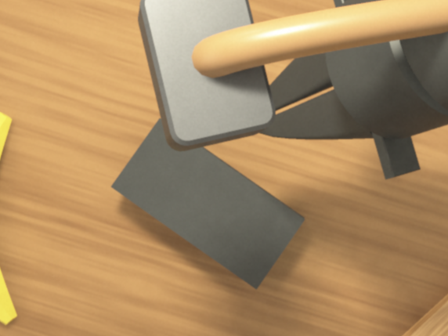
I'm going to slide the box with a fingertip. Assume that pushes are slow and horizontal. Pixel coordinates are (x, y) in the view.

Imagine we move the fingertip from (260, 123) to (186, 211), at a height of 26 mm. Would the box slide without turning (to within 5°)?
No
